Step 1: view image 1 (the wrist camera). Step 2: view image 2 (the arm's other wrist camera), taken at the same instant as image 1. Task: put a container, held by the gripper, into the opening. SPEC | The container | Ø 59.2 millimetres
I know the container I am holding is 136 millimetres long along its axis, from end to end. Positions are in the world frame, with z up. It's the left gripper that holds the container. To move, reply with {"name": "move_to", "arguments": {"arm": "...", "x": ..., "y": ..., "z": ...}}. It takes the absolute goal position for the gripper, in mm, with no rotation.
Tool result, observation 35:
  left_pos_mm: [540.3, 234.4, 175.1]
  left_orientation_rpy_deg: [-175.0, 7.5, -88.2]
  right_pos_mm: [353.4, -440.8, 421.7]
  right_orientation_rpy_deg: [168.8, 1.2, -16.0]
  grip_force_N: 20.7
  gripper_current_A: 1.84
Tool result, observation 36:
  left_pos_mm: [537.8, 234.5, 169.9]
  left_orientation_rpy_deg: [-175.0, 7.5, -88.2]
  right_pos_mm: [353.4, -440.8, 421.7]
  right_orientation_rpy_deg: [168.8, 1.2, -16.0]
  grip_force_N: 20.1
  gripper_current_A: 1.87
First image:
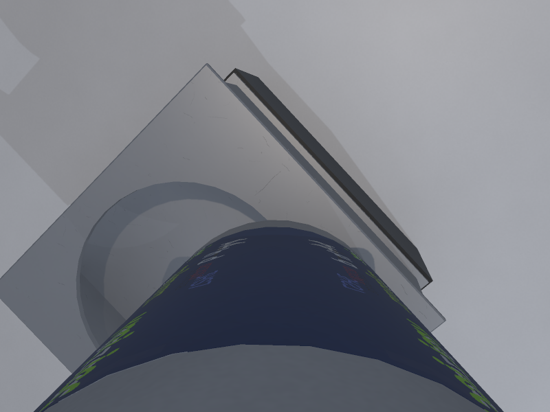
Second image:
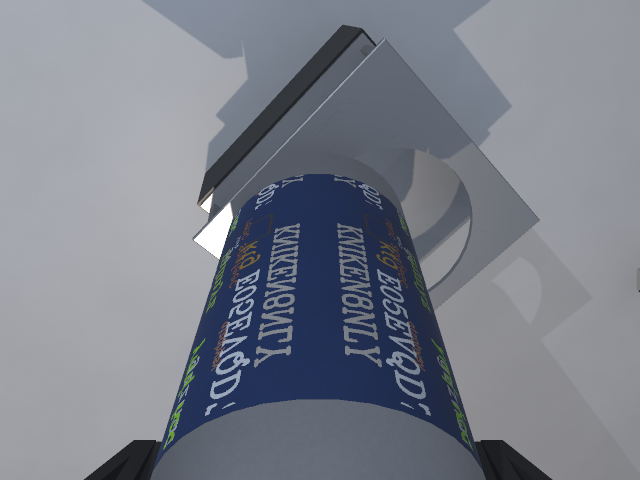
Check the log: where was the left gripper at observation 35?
[540.3, 234.4, 175.1]
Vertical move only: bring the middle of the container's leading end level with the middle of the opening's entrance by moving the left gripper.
{"name": "move_to", "arguments": {"arm": "left", "x": 537.8, "y": 234.5, "z": 163.9}}
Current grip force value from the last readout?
20.1 N
